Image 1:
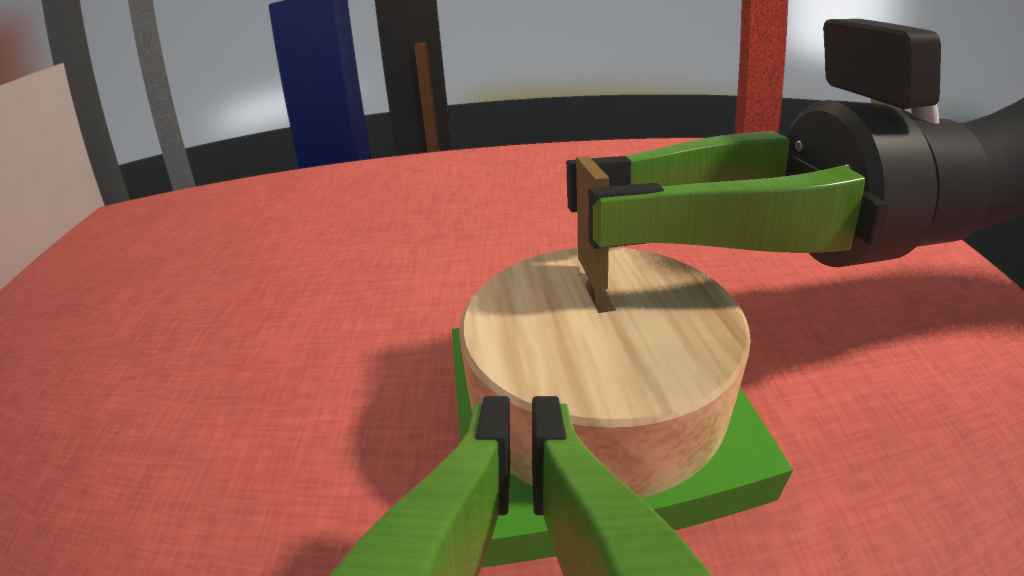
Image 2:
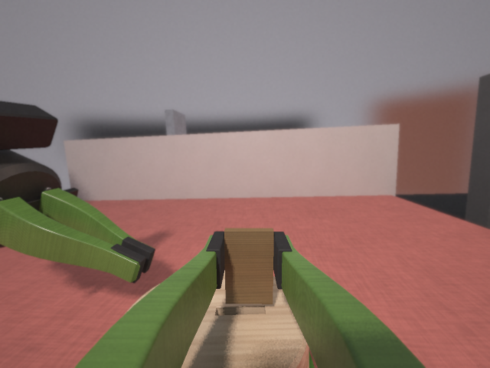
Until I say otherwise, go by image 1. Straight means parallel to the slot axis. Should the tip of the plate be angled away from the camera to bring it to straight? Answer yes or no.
yes
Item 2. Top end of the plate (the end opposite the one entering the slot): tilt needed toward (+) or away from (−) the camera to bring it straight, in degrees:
2°
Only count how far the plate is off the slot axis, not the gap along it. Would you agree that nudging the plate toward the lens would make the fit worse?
No
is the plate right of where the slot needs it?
no
